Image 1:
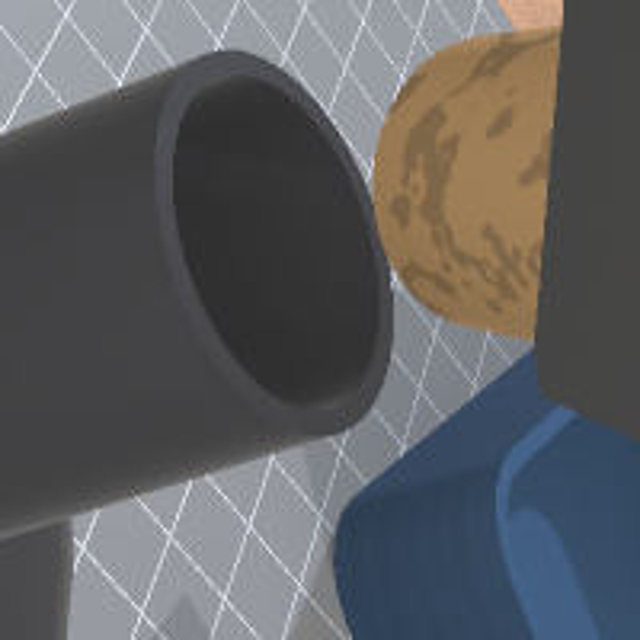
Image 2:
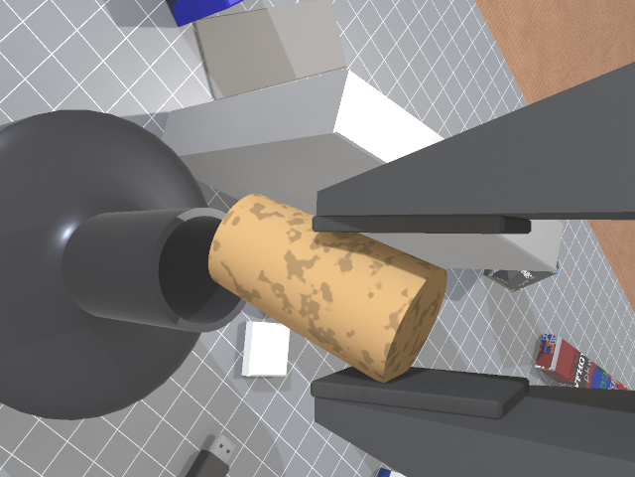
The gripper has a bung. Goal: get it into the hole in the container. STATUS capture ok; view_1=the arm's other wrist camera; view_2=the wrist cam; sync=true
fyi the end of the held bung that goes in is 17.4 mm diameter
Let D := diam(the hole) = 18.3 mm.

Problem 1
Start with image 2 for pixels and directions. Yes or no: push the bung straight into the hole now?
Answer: No. Tilt the bung's tail end 23° up in the image and 22° closer to the camera, pivoting on its tip. Shift the bung 5.2 mm down in the image and 0.7 mm farther from the camera. Then slide it straight in.
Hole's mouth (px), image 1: (281, 239)
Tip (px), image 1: (494, 181)
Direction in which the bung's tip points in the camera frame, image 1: [-0.65, 0.03, 0.76]
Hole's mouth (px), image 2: (205, 270)
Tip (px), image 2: (240, 239)
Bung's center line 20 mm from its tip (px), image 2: (347, 292)
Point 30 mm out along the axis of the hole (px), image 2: (329, 276)
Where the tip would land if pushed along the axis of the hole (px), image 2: (203, 239)
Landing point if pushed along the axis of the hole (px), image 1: (333, 237)
